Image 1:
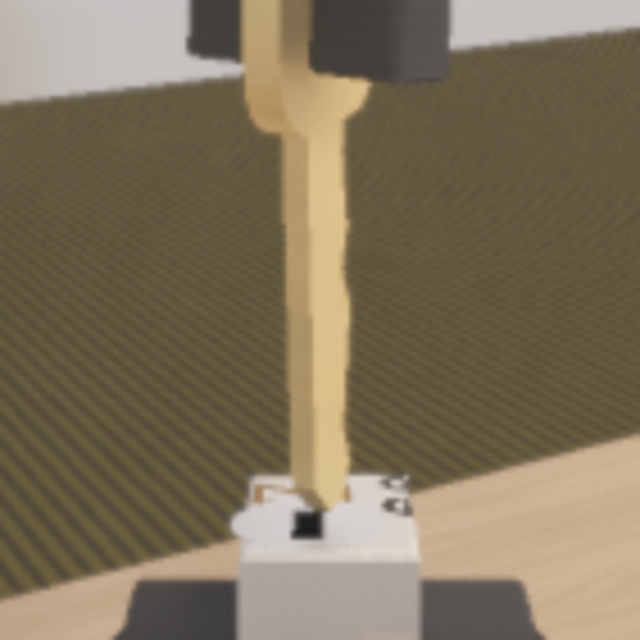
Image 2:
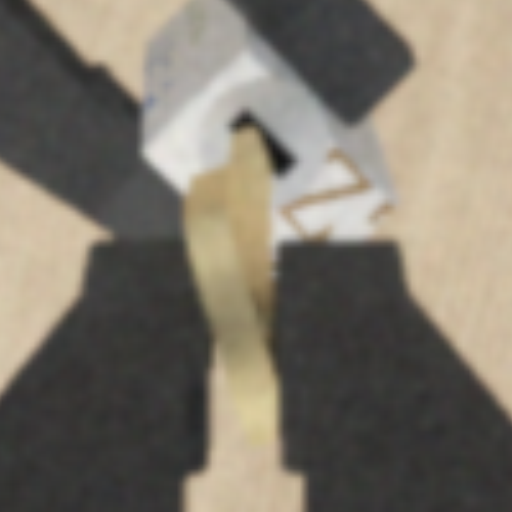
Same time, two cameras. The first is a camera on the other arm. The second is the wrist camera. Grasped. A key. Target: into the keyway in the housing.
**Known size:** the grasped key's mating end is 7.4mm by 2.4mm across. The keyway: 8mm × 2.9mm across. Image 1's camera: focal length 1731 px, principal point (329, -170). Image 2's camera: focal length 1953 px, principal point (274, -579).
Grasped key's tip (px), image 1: (324, 504)
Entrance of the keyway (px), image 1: (308, 524)
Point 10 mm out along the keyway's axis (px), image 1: (308, 406)
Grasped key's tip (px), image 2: (254, 160)
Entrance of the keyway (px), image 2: (262, 143)
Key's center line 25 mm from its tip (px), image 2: (248, 232)
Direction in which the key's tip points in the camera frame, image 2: [0.01, 0.12, 0.99]
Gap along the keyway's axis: 1.7 mm
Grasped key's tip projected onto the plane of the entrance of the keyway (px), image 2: (254, 154)
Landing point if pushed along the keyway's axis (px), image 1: (324, 523)
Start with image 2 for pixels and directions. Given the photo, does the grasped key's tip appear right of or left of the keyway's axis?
Left
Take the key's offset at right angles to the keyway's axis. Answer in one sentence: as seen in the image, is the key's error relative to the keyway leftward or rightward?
Its error is leftward.
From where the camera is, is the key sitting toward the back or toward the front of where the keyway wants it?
back
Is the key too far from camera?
Yes
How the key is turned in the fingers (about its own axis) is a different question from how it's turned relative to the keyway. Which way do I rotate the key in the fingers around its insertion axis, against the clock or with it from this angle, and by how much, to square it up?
With the clock, 18°
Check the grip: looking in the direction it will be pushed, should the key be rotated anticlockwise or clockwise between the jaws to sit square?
It should be rotated clockwise between the jaws.
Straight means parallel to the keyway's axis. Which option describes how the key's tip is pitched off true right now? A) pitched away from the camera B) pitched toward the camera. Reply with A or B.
A
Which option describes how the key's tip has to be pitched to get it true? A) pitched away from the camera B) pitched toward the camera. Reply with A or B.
B
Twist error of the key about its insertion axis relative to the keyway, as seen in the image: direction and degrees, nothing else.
clockwise 26°
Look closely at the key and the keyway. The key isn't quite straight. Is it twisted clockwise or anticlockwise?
clockwise
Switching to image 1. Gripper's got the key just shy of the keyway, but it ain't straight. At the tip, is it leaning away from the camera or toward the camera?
Away
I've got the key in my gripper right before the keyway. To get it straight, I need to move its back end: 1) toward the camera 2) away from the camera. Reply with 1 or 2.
2
